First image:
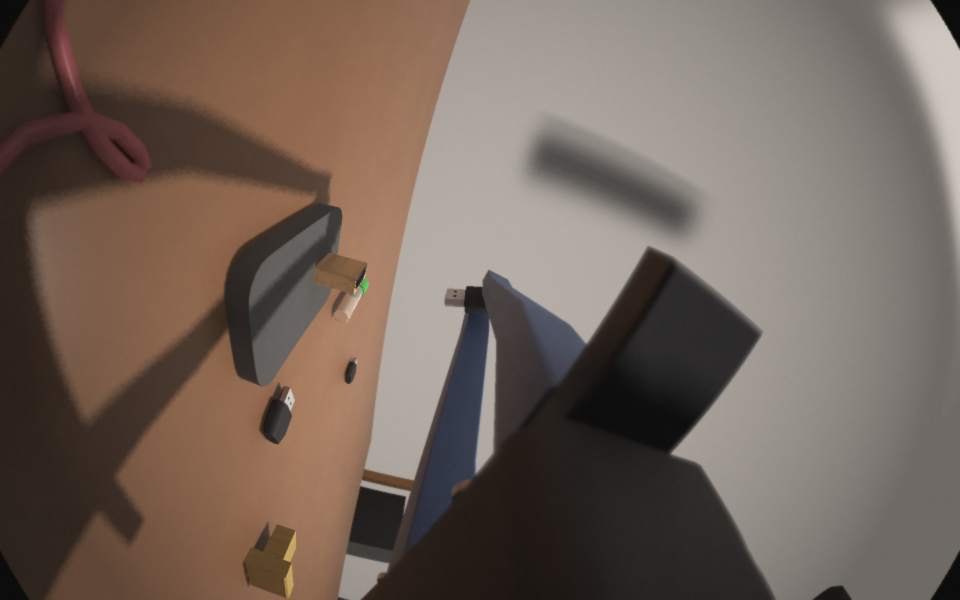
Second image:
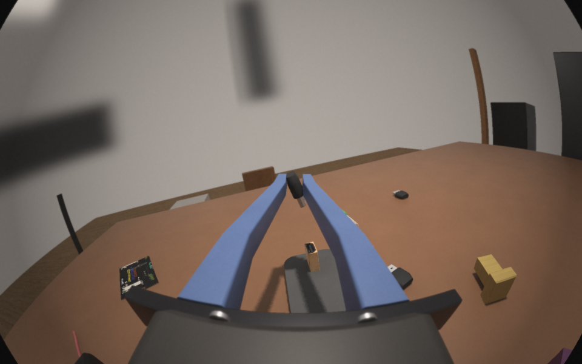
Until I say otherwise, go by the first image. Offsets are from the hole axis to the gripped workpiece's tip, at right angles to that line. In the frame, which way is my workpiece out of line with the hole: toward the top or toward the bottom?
top
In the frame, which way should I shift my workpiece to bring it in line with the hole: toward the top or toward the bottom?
bottom
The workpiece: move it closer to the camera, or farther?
Closer
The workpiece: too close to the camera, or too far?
Too far
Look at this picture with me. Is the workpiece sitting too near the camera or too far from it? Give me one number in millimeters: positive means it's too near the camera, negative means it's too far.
-3 mm
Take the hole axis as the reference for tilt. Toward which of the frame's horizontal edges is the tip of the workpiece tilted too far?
Toward the bottom edge
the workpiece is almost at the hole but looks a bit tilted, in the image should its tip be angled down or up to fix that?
its tip should be angled up.
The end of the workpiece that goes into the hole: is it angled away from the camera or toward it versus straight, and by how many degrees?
Away from the camera, 7.8°
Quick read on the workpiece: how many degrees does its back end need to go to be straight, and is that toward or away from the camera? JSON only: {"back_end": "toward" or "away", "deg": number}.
{"back_end": "away", "deg": 7.8}
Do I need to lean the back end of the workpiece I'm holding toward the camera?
No.
